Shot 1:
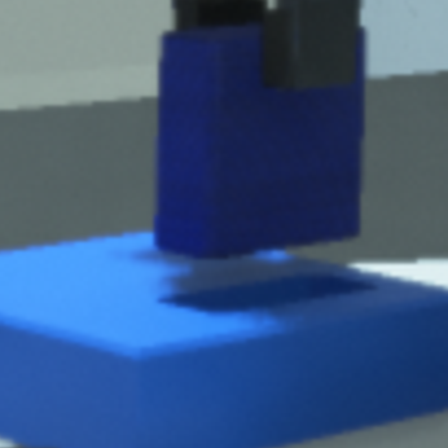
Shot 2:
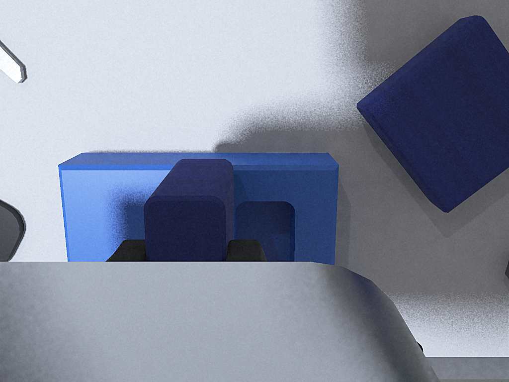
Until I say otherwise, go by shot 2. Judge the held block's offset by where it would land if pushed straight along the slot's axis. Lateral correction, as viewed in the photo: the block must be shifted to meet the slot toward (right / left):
Right
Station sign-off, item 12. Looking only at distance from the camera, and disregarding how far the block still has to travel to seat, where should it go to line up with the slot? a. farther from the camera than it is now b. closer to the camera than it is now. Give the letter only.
a
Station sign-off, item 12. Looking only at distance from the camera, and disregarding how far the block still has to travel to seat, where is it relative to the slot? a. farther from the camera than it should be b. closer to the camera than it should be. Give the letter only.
b
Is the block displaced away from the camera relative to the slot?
No
